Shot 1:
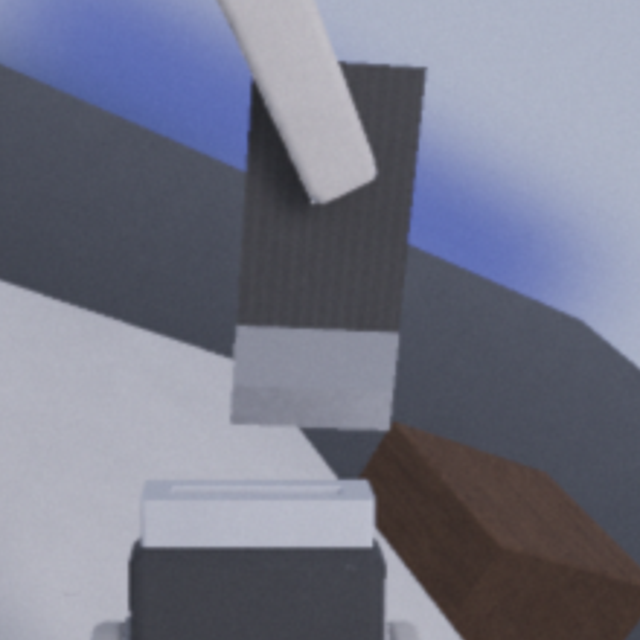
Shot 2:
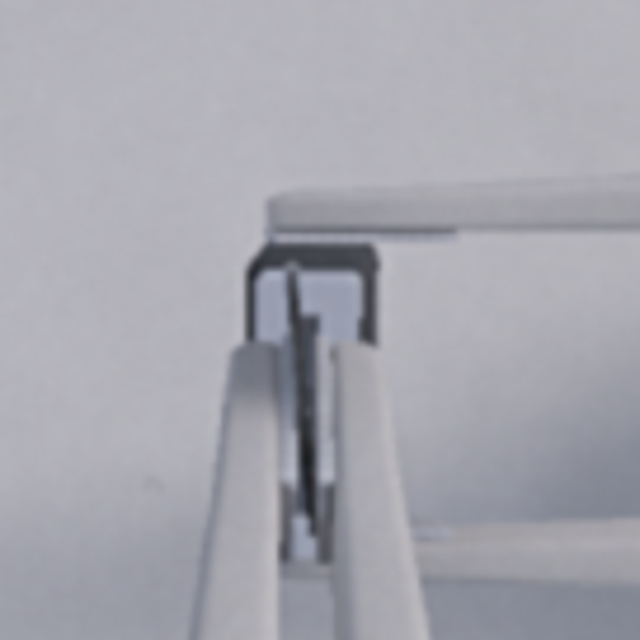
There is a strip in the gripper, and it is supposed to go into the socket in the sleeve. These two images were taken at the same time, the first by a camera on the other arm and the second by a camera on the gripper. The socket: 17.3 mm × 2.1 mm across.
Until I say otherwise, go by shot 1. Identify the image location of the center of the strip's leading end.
[309, 425]
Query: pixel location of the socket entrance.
[256, 489]
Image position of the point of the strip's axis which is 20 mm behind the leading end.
[326, 225]
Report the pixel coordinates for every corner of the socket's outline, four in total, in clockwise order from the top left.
[173, 487], [339, 487], [341, 491], [173, 491]
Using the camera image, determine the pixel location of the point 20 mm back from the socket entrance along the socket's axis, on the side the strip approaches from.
[257, 293]
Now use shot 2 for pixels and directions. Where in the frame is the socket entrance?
[305, 418]
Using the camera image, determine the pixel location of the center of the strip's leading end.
[298, 366]
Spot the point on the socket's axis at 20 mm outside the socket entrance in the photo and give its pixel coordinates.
[292, 463]
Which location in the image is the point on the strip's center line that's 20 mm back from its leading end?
[301, 388]
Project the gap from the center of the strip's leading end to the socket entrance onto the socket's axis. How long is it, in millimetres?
6.6 mm
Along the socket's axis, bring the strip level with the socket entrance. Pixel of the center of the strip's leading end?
[302, 354]
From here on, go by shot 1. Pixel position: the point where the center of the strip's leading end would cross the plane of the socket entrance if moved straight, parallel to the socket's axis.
[308, 488]
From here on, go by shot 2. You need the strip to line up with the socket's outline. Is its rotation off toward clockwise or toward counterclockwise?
It's off toward counterclockwise.
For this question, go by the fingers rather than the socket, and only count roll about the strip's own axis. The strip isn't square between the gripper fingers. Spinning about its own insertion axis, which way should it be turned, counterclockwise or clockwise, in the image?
clockwise
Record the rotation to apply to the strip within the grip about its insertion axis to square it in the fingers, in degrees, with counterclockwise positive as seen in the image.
-5°
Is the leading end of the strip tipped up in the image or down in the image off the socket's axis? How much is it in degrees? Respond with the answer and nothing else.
3° down
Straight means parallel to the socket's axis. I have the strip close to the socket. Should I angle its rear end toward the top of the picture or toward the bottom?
Bottom
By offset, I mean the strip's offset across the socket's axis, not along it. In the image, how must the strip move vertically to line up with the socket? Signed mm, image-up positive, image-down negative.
-5.4 mm
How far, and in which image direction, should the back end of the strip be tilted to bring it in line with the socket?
4° to the left
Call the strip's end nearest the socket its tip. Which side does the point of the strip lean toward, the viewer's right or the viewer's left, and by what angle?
The viewer's left, 4°
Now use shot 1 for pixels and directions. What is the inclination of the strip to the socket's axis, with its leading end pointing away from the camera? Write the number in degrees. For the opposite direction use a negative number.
3
